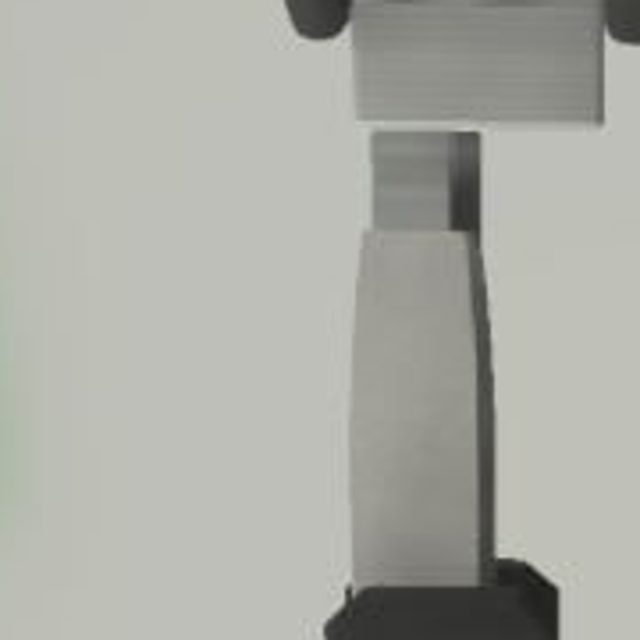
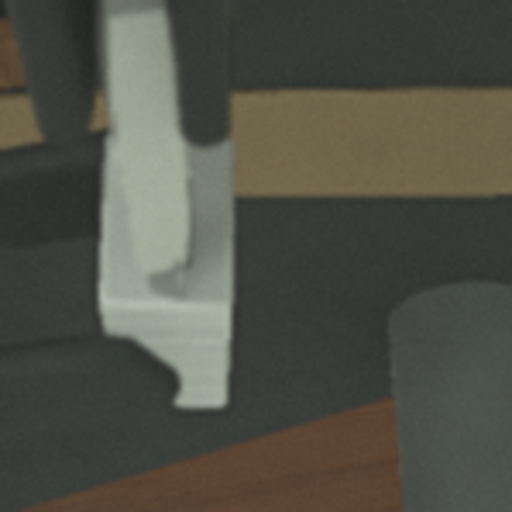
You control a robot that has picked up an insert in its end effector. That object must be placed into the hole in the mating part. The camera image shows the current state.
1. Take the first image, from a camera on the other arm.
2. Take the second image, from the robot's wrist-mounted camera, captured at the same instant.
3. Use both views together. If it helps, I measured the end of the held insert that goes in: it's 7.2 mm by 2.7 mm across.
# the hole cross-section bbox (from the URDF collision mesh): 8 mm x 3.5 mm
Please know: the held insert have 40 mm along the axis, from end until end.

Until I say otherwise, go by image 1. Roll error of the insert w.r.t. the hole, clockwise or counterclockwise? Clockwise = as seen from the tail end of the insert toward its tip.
counterclockwise

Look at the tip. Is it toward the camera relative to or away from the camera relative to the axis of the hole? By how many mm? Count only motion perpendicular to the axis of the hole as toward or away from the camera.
toward, 0.1 mm

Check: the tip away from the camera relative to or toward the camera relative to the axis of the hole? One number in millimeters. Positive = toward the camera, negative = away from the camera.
+0.1

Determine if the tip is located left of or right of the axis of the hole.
left

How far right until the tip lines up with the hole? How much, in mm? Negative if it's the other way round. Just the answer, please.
+3.9

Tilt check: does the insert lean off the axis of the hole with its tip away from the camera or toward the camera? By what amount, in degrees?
away, 1°
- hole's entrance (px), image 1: (483, 128)
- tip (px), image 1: (420, 130)
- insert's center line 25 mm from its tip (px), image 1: (424, 529)
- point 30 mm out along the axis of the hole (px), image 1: (486, 597)
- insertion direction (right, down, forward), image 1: [0.01, -0.98, -0.20]
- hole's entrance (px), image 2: (168, 218)
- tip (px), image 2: (160, 262)
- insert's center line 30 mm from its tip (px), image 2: (136, 59)
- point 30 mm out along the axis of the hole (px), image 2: (159, 4)
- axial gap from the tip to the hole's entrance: 0.2 mm
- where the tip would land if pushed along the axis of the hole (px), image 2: (160, 263)
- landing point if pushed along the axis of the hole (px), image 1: (420, 127)
